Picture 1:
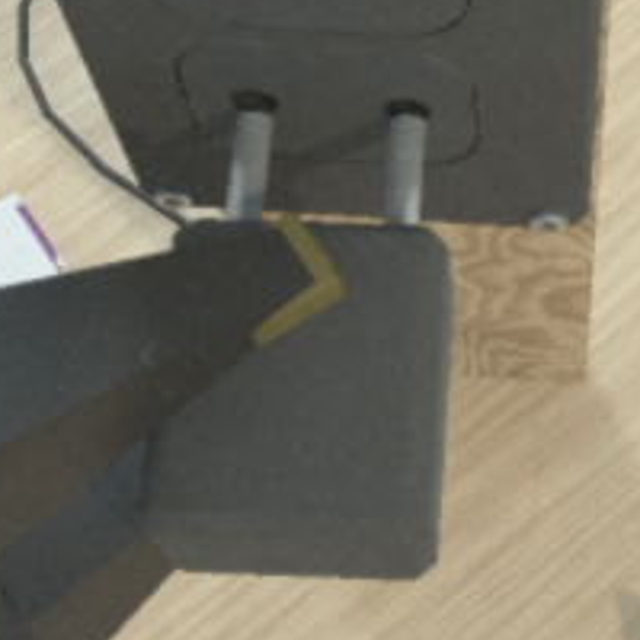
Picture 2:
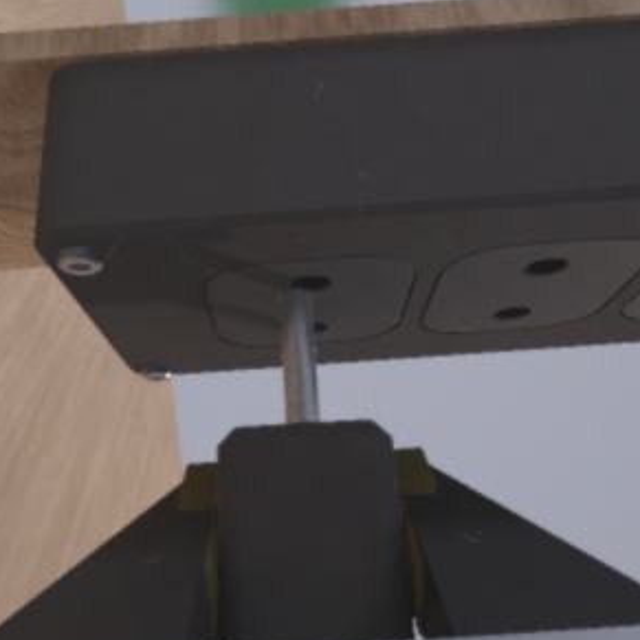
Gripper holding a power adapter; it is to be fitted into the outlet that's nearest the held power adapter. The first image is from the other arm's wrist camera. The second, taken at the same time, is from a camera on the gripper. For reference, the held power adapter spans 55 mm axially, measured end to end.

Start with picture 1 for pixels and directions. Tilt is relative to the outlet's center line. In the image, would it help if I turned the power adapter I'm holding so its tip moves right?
Yes
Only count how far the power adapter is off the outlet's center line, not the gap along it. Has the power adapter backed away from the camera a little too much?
Yes
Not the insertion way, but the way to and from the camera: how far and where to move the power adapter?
1.9 mm closer to the camera
